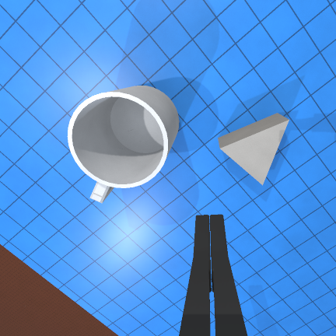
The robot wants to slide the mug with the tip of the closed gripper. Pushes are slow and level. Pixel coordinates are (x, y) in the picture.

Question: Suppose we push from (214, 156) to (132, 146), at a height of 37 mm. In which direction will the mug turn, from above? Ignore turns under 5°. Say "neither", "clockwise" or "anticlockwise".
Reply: clockwise
